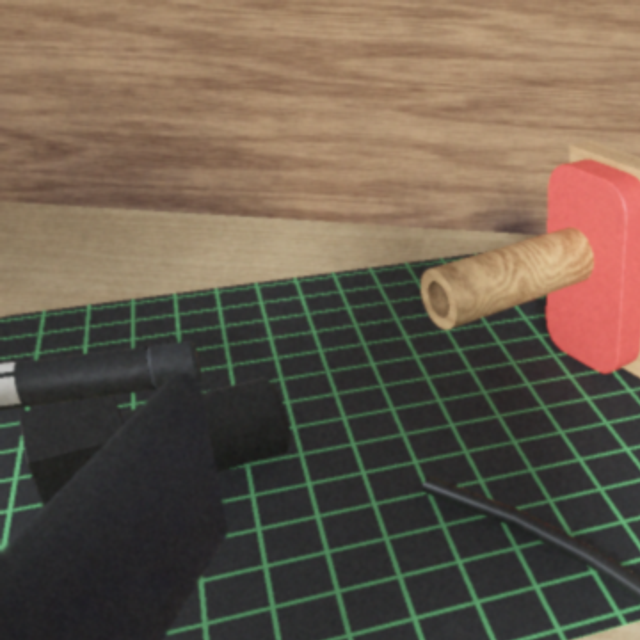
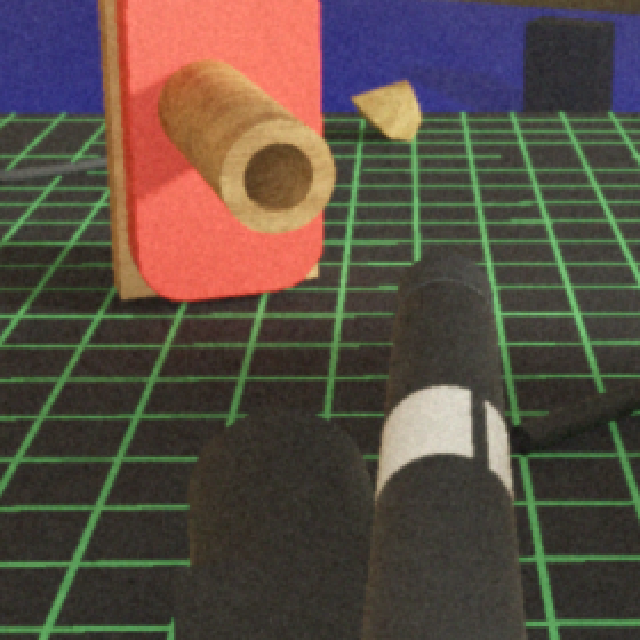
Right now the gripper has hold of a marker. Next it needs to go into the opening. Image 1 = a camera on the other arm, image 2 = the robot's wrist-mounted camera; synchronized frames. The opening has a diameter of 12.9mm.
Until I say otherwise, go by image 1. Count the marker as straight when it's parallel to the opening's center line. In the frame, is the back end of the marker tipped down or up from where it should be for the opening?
up

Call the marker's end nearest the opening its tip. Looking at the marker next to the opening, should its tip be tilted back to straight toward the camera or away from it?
Its tip should be tilted back away from the camera.

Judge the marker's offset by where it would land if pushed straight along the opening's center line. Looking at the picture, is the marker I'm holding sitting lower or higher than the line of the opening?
higher

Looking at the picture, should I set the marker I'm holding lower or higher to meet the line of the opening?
lower

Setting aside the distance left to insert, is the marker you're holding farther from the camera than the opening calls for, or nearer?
Nearer

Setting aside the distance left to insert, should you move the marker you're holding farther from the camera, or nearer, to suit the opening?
Farther

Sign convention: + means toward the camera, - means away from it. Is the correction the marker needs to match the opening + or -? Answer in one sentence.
The correction is -.
